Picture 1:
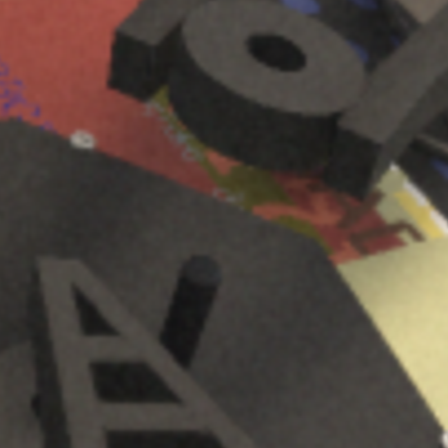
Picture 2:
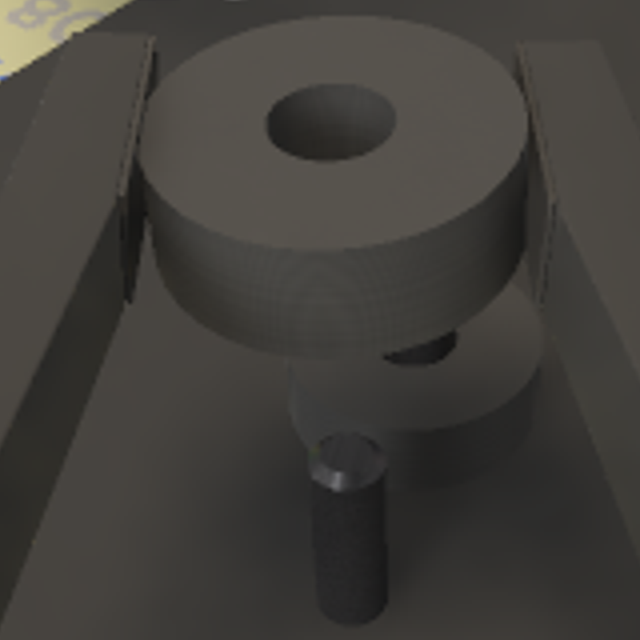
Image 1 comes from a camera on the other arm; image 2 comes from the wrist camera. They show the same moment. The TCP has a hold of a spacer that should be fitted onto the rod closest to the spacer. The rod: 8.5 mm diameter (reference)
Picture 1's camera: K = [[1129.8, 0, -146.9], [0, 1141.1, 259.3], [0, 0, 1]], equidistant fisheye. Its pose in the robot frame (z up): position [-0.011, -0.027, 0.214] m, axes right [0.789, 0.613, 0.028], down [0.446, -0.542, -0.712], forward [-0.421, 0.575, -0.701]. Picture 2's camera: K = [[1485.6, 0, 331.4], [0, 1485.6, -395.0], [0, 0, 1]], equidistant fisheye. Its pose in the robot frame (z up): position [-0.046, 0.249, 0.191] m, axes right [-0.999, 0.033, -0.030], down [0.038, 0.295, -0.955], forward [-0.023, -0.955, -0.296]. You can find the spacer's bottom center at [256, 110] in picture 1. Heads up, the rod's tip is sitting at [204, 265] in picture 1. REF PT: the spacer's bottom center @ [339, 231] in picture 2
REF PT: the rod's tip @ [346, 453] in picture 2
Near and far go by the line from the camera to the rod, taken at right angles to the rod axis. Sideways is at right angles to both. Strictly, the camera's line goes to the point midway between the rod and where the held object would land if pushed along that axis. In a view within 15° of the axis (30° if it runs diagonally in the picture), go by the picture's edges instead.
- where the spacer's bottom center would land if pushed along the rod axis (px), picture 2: [348, 476]
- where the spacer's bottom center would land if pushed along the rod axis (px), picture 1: [210, 255]

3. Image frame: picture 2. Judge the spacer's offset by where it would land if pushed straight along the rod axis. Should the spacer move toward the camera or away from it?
away

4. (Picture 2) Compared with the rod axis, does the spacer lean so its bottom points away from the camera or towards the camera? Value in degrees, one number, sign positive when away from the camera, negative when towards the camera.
-0.1

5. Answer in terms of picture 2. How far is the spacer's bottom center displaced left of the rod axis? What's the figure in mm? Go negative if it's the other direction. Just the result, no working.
-0.2
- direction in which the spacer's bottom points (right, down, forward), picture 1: [-0.05, 0.70, 0.71]
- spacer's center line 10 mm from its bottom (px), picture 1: [271, 65]
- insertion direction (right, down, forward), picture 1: [-0.03, 0.71, 0.70]
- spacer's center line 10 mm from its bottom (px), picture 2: [333, 148]
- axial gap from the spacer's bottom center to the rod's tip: 36.5 mm
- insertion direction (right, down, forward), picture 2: [0.03, 0.95, 0.30]
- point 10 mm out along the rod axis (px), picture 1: [216, 228]
